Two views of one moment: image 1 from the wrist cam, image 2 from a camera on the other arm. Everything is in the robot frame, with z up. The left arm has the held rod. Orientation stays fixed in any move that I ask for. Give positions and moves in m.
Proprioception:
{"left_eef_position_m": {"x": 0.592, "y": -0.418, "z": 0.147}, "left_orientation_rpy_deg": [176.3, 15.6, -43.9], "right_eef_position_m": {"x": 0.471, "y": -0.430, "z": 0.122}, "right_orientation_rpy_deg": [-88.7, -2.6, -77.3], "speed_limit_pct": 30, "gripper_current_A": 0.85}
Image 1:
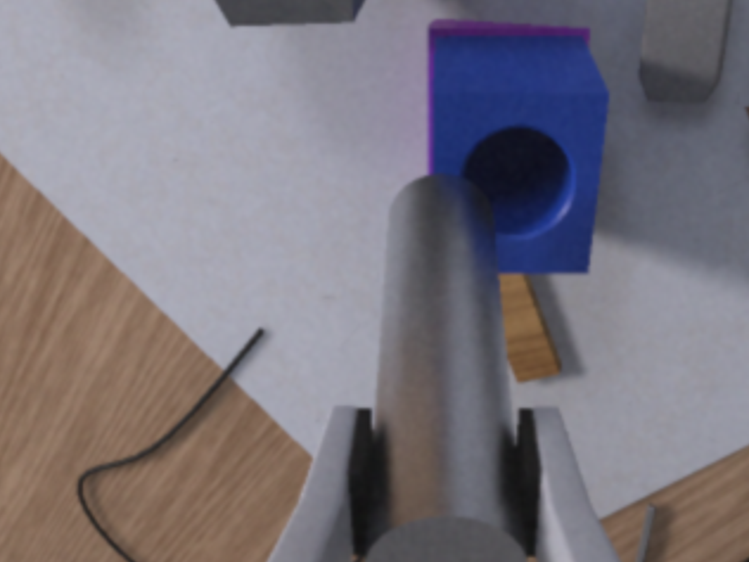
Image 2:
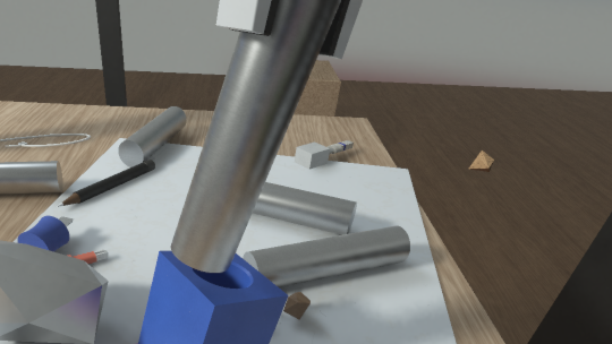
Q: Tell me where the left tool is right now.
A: {"x": 0.592, "y": -0.418, "z": 0.147}
